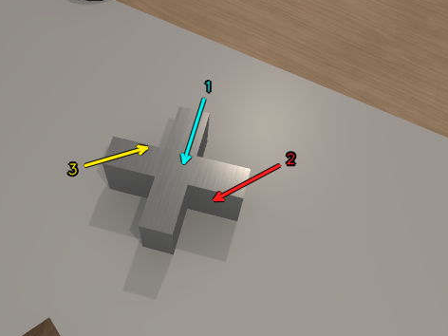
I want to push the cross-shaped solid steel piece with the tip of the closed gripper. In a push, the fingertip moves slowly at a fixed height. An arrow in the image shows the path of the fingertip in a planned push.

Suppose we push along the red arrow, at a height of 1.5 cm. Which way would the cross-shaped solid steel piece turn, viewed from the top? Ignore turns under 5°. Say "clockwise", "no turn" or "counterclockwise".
clockwise

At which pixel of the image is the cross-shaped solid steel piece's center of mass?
(176, 179)

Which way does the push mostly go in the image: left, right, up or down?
left

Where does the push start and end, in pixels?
From (279, 165) to (214, 199)
